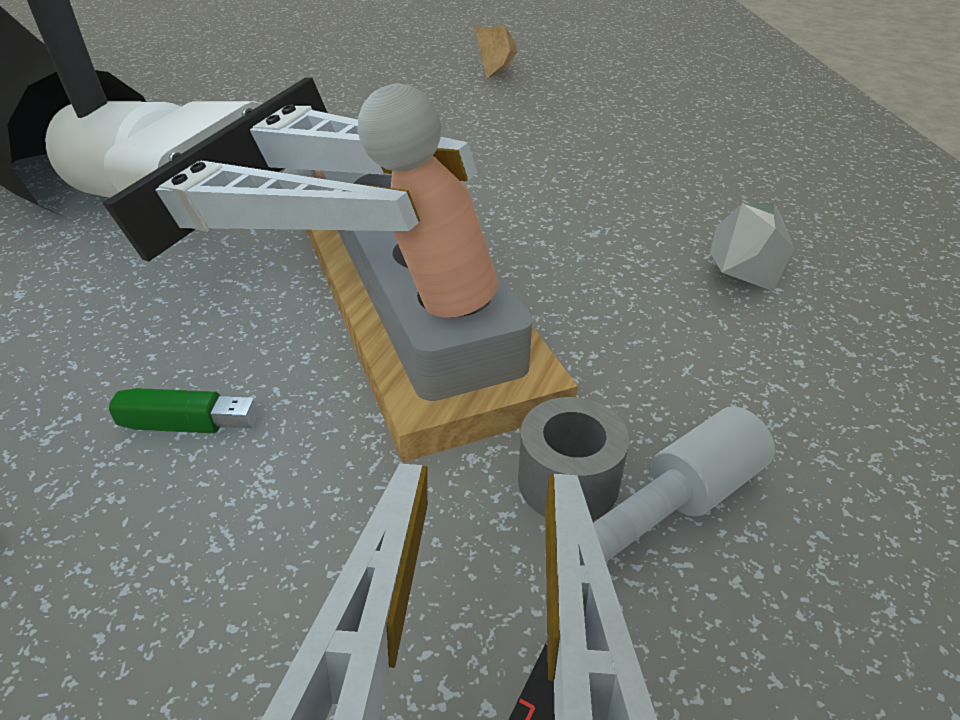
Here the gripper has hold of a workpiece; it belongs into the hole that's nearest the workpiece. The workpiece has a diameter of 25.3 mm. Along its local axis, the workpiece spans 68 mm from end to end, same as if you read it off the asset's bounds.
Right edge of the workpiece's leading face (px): (497, 284)
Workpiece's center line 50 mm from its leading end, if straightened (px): (458, 144)
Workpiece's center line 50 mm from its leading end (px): (408, 151)
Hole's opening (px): (454, 294)
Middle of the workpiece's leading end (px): (461, 293)
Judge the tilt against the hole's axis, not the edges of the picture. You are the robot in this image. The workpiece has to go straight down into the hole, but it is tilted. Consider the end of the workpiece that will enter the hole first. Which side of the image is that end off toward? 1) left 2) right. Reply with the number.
2
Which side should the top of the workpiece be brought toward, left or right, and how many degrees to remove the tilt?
Right, 16°
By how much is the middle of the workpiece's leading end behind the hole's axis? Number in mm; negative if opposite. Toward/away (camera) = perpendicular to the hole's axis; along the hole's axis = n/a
-8.1
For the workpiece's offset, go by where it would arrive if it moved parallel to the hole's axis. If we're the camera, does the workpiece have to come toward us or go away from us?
away from us
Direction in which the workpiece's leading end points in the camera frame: [0.28, 0.73, 0.62]
